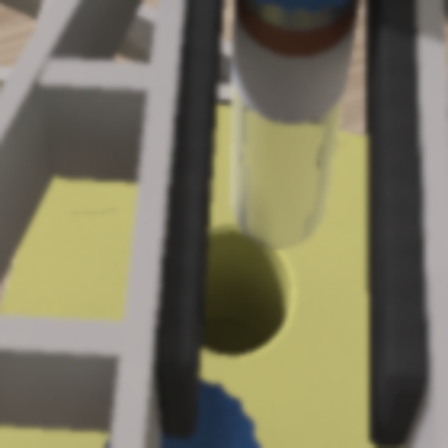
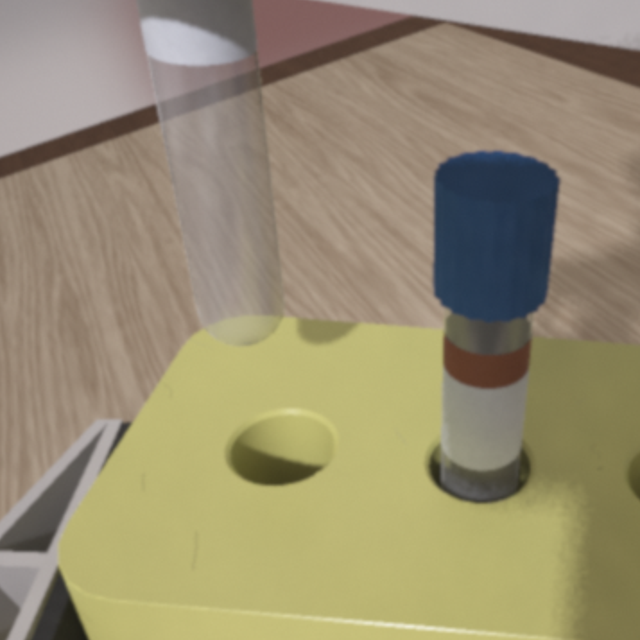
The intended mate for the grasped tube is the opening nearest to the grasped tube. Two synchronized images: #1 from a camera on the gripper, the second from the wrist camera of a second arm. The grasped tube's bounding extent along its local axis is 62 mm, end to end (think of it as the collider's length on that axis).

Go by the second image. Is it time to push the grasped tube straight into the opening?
No. Move the grasped tube 2.1 mm to the right and 4.1 mm nearer to the camera. Then guide it straight in.
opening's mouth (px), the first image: (232, 290)
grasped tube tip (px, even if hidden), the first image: (277, 212)
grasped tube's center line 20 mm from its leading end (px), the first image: (285, 124)
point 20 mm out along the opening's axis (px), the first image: (241, 213)
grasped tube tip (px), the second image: (246, 337)
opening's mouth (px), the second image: (282, 445)
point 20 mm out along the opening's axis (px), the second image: (261, 296)
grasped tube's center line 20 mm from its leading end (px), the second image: (220, 164)
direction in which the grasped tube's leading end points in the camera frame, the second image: [-0.07, 0.80, 0.60]
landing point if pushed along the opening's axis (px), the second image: (260, 424)
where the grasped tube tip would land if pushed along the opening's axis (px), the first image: (269, 260)
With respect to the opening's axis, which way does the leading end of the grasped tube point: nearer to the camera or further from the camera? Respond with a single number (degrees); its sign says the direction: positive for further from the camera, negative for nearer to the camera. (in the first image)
1
